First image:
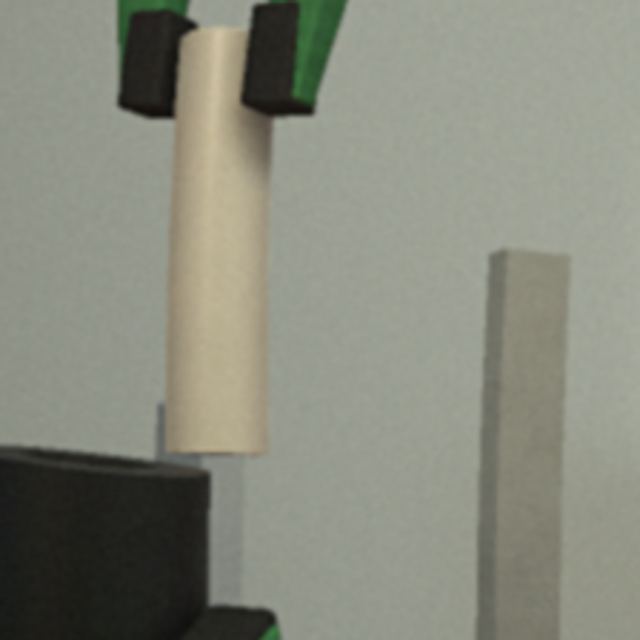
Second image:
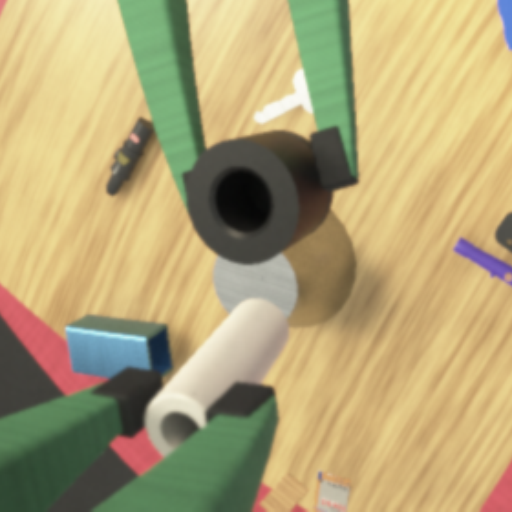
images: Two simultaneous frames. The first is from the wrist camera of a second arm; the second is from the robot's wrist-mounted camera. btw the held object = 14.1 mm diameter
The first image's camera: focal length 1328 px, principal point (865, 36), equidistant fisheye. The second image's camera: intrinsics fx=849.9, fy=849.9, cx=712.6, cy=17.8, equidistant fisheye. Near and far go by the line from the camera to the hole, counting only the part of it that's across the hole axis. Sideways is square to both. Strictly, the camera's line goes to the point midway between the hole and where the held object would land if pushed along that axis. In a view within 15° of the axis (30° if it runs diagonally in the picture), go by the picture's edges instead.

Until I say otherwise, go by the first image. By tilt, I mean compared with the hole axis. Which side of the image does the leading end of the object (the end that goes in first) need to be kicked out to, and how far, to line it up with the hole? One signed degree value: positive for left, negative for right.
3°

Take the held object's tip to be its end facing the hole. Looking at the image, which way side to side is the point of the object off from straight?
Right

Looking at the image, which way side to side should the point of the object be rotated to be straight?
Left

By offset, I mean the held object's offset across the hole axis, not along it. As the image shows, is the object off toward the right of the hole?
Yes

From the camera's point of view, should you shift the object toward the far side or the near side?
The near side

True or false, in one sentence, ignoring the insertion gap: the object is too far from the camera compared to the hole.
True, it is too far from the camera.

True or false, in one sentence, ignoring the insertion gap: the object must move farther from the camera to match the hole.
False, it must not move farther from the camera.

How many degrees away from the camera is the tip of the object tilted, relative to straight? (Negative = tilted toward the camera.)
-5°

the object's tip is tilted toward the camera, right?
yes
